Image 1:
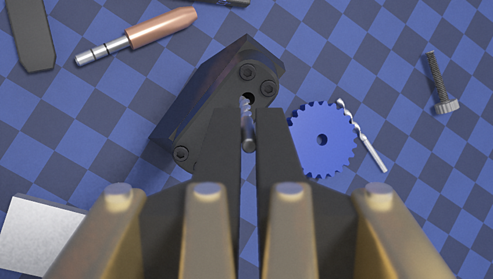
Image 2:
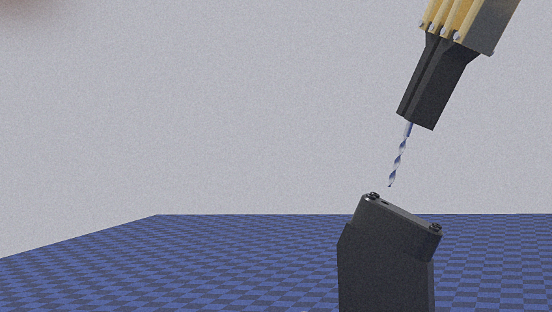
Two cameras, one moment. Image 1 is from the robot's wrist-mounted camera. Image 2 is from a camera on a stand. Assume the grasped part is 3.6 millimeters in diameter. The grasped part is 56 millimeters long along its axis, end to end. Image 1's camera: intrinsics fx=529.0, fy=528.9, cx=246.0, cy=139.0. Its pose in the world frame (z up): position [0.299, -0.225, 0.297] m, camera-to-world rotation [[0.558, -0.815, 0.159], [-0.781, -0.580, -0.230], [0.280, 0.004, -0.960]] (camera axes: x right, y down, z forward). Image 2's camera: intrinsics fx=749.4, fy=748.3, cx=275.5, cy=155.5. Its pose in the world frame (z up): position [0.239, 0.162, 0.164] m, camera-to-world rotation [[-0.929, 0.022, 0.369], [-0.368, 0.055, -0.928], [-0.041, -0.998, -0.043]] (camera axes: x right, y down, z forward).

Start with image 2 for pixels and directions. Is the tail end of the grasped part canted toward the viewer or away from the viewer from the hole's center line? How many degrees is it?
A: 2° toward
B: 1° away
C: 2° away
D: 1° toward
A

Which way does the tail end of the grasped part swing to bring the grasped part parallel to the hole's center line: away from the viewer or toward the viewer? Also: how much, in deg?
away, 2°

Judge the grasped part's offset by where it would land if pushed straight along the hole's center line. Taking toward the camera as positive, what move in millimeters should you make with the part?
-2 mm

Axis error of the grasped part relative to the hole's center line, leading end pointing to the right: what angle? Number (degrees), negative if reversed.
6

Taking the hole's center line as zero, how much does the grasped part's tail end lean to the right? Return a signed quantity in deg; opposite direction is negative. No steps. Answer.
-6
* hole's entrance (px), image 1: [247, 98]
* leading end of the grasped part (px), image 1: [244, 100]
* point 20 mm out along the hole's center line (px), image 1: [247, 117]
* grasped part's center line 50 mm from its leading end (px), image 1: [248, 140]
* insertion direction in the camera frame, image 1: [0.00, -0.37, 0.93]
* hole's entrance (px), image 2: [384, 202]
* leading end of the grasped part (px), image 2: [388, 186]
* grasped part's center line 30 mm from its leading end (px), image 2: [405, 137]
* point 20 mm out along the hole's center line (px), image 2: [399, 171]
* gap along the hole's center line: 10 mm
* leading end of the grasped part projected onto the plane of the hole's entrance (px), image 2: [381, 202]
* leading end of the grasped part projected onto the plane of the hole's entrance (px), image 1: [244, 91]
